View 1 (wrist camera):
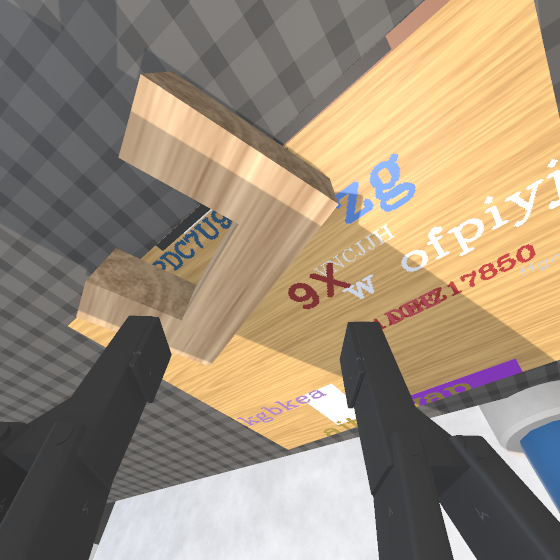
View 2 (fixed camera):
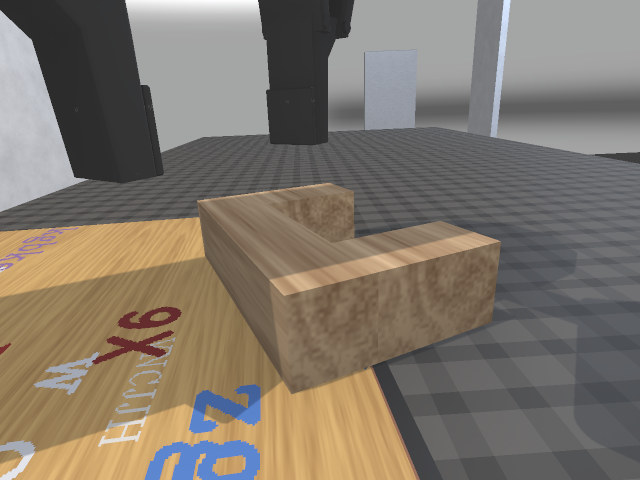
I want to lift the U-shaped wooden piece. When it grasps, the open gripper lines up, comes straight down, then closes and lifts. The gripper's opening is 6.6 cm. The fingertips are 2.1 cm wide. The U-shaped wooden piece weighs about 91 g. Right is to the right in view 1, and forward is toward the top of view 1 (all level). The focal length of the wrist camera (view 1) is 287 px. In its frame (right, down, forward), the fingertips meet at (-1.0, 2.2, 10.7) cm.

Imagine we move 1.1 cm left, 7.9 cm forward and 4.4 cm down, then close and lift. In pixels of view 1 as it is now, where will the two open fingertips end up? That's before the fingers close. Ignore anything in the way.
(118, 69) and (320, 73)

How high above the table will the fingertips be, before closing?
1.1 cm

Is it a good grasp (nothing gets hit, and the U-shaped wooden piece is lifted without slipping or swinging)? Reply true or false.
false

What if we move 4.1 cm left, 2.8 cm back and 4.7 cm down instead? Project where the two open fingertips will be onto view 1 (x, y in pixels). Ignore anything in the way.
(134, 305) and (251, 308)
